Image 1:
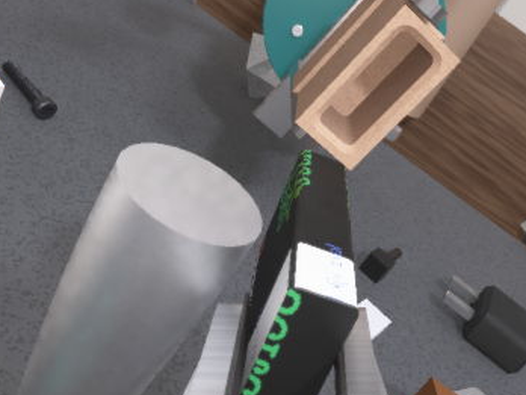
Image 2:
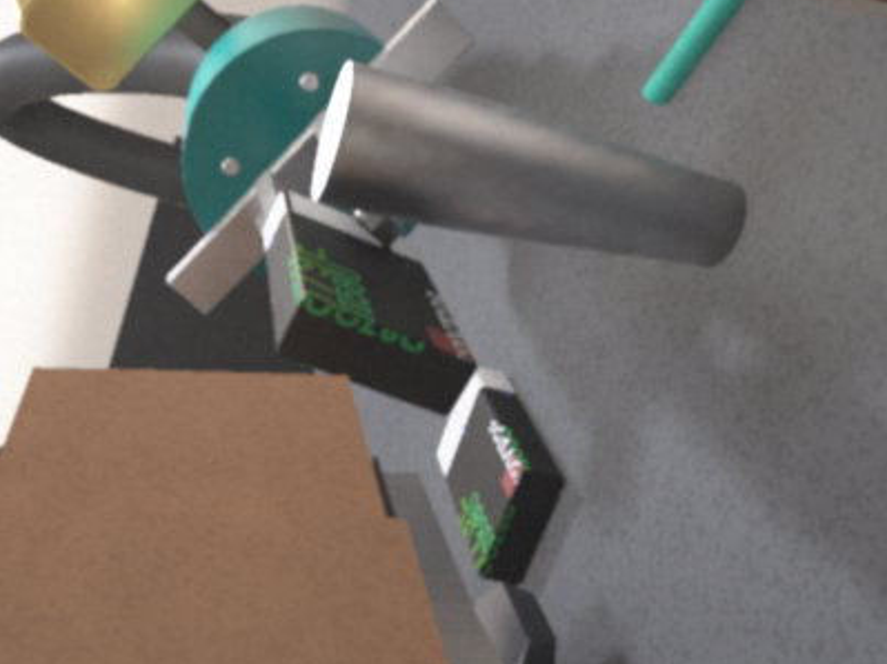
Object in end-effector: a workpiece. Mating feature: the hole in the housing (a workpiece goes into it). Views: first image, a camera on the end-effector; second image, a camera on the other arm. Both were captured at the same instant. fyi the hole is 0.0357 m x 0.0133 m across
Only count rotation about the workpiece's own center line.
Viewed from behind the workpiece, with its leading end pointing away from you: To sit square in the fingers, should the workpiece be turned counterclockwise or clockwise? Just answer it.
counterclockwise
